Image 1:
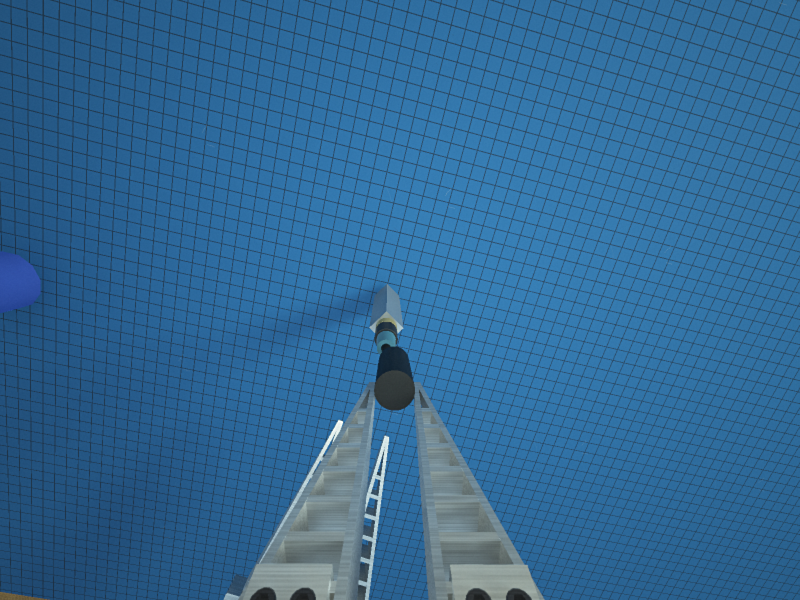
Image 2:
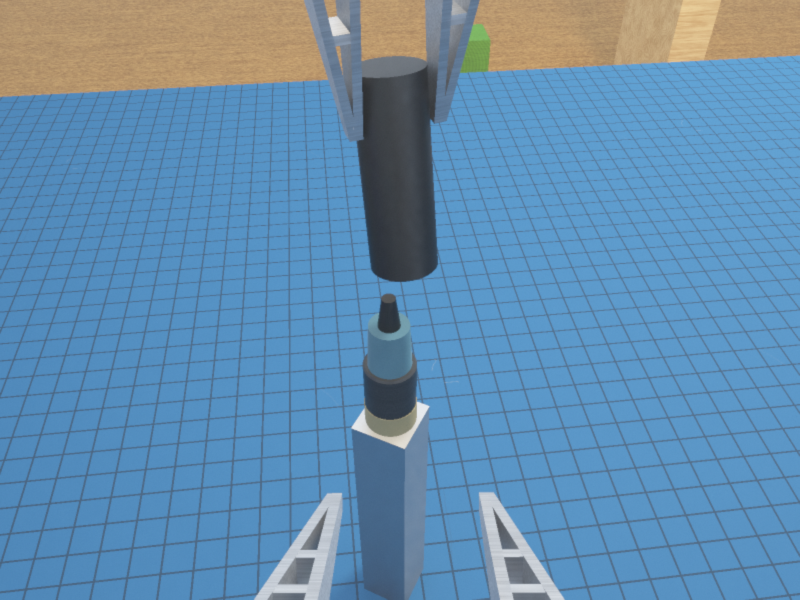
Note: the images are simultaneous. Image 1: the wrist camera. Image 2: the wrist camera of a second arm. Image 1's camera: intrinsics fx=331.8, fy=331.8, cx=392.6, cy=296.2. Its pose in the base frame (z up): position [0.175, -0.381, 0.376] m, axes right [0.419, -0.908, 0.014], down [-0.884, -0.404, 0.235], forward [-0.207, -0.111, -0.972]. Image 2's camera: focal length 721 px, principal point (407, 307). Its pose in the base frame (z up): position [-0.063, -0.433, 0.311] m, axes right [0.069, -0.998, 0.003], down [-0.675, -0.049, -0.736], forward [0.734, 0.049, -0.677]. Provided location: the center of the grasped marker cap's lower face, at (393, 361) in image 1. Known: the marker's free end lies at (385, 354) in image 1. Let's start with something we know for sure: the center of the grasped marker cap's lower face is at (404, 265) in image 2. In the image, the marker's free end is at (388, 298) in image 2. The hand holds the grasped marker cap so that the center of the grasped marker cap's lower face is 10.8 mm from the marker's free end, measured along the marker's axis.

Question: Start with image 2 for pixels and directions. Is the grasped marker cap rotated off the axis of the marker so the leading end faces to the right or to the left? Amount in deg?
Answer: right, 4°
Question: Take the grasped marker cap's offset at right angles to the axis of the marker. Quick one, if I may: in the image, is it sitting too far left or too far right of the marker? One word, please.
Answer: right
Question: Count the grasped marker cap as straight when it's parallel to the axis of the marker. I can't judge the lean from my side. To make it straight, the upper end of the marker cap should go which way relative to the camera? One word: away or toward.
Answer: toward
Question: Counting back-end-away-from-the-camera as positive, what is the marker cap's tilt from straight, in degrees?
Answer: 10 degrees
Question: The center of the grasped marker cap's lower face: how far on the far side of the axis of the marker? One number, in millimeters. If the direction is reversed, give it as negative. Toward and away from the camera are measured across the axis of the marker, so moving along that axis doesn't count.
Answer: 2.0
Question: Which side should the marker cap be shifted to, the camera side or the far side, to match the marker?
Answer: The camera side, 2.0 mm.
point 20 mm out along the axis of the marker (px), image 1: (385, 368)
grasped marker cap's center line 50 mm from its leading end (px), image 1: (394, 386)
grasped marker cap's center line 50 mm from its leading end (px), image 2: (389, 89)
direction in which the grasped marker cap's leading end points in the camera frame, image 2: [0.07, 0.84, 0.54]
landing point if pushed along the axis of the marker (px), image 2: (404, 293)
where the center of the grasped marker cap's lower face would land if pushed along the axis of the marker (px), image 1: (393, 354)
